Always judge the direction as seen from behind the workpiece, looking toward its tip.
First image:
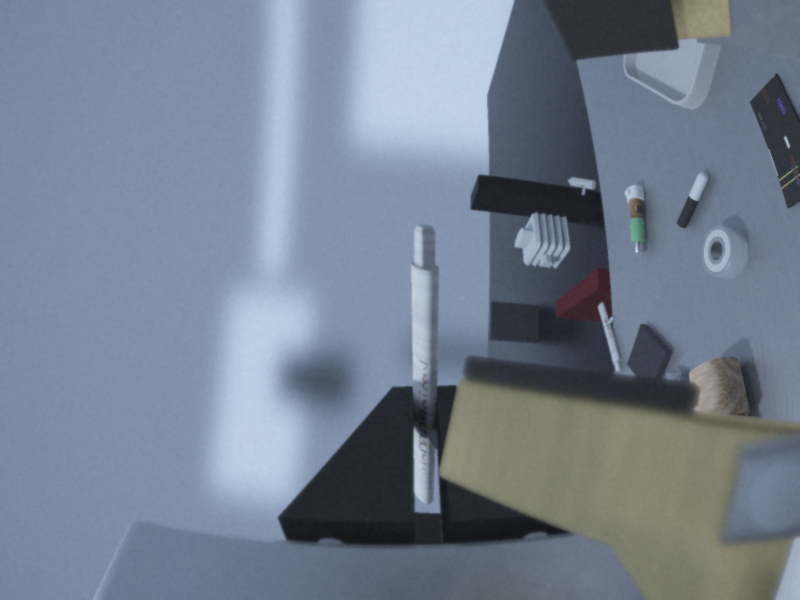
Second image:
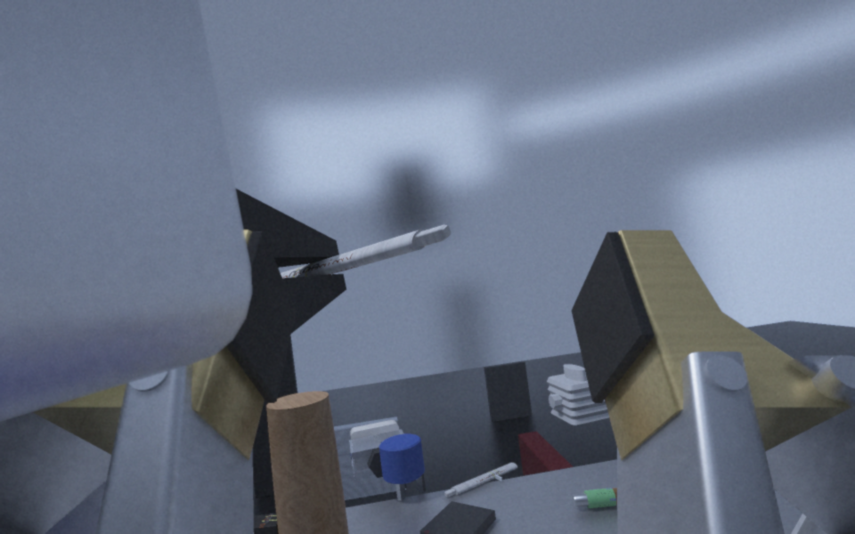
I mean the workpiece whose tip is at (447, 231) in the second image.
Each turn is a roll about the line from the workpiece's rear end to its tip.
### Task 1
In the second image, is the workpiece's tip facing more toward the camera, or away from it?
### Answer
toward
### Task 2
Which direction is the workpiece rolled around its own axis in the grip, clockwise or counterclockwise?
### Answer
clockwise
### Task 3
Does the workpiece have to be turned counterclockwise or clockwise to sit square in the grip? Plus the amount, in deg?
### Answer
20° counterclockwise
